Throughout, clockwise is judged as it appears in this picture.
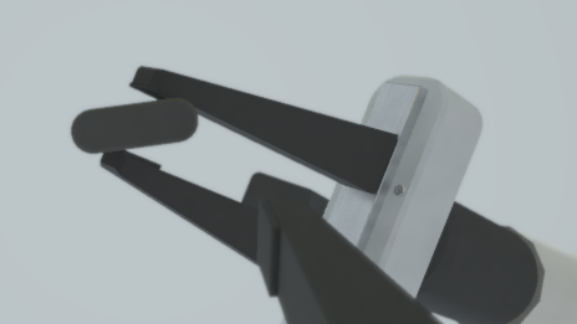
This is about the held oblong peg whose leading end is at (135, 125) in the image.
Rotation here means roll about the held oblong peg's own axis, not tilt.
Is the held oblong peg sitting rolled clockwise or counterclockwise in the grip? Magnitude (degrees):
30 deg counterclockwise

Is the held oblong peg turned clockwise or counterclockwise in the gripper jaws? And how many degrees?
30 deg counterclockwise
